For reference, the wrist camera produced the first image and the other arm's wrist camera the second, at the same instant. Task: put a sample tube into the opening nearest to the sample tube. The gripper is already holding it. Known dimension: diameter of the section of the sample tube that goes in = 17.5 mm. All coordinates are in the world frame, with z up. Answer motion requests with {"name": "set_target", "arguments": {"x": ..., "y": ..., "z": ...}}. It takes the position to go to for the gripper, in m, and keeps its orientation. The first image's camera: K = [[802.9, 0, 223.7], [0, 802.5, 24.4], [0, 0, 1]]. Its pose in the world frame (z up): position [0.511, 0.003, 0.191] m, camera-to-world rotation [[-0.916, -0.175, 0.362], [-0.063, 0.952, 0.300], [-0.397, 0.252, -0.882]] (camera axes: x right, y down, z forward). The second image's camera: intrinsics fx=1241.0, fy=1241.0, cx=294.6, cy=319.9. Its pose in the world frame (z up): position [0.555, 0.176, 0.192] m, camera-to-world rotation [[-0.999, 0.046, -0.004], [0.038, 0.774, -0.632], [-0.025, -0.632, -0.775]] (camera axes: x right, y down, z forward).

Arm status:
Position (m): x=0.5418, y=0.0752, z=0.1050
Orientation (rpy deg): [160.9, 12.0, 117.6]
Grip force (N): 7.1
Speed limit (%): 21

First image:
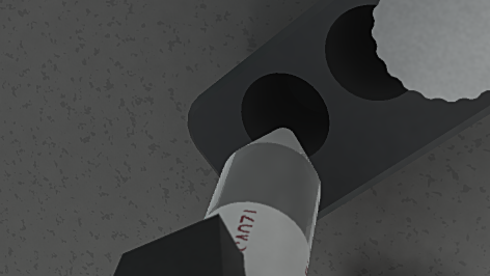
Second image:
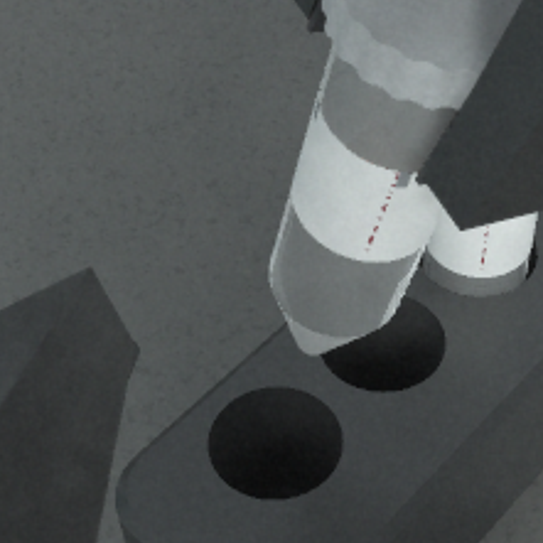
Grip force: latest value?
7.1 N
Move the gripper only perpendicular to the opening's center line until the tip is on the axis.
{"name": "set_target", "arguments": {"x": 0.5477, "y": 0.0794, "z": 0.1050}}
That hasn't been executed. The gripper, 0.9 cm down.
{"name": "set_target", "arguments": {"x": 0.5418, "y": 0.0752, "z": 0.0960}}
